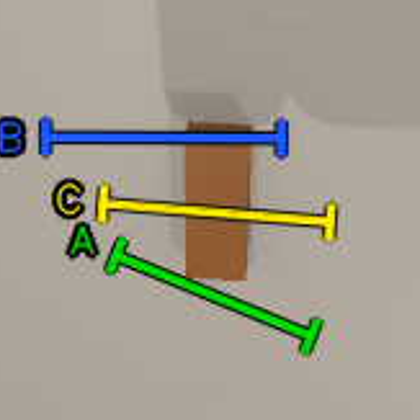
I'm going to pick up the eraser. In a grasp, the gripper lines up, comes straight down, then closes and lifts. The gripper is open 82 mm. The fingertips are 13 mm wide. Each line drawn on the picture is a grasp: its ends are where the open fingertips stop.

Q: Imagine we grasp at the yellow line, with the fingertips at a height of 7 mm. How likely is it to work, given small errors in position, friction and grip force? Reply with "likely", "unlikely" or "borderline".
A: likely
